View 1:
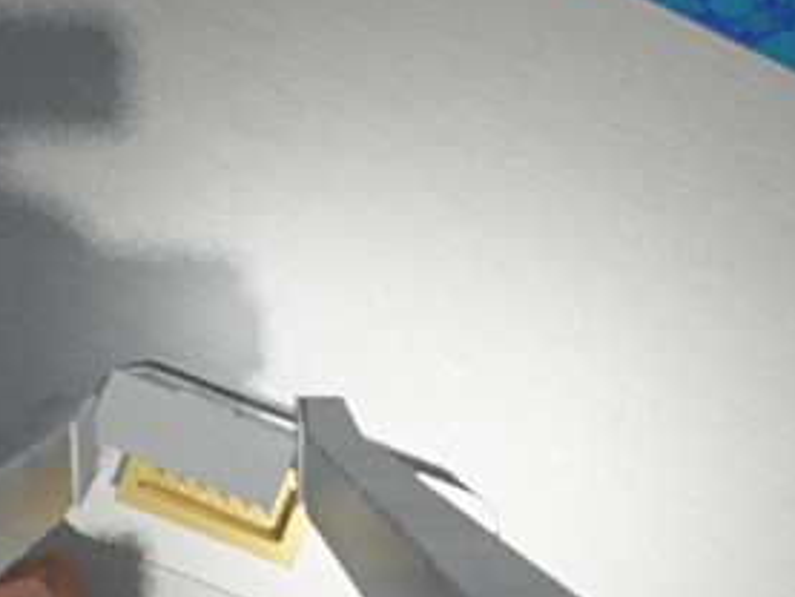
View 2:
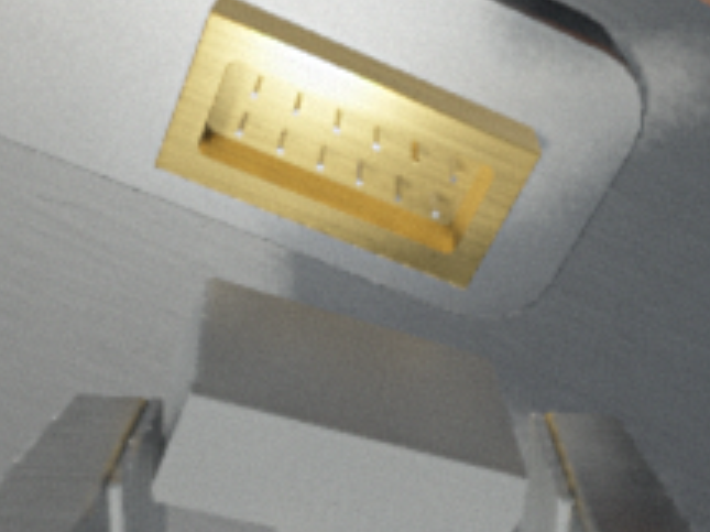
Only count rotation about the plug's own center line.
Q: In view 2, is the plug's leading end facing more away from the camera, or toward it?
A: away

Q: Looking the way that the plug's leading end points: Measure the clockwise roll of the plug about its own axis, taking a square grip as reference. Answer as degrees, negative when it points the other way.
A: 21
